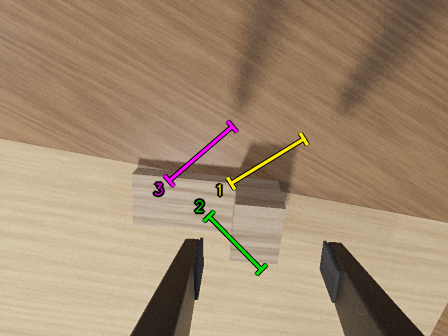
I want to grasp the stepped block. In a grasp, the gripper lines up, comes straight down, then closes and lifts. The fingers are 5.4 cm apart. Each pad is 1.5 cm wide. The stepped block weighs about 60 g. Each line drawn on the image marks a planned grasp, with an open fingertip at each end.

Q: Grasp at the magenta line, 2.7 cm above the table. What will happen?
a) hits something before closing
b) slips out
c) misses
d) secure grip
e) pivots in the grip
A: c
